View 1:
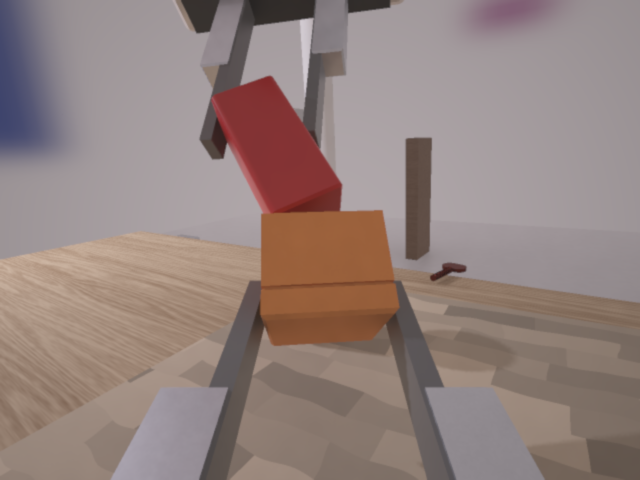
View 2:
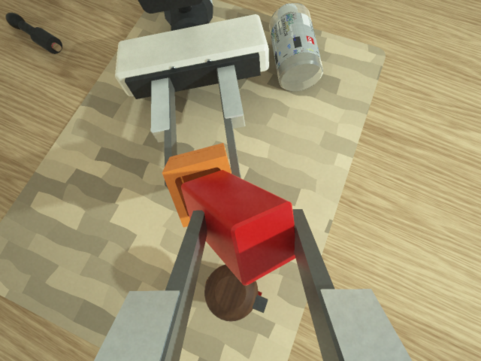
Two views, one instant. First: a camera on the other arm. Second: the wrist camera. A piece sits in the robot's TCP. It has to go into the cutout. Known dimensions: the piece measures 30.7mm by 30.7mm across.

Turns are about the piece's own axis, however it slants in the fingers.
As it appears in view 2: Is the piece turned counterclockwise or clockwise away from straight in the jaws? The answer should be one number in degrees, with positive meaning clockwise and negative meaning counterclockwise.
-10.3

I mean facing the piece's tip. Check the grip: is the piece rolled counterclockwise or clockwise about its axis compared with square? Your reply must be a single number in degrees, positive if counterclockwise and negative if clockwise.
-10.3
